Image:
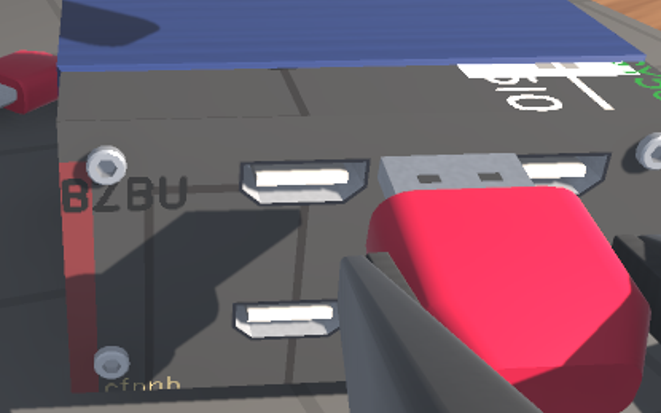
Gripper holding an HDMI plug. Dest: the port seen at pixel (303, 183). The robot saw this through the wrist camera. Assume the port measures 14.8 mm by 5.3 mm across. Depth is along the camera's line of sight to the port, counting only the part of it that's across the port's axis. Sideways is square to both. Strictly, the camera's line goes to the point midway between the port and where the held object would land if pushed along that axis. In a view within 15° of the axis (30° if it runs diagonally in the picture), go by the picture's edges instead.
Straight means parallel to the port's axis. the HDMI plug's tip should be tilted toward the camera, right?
no
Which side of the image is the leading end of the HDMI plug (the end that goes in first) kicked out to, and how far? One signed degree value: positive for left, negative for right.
-5°
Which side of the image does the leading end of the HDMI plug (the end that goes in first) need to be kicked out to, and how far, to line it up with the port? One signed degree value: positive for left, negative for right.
5°
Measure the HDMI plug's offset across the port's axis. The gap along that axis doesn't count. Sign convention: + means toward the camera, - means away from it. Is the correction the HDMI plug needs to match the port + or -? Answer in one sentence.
The correction is -.
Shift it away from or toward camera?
Away
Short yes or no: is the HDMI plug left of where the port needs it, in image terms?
No
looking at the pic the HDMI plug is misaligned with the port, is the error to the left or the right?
to the right
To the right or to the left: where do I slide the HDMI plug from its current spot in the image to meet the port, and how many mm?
To the left, 14 mm
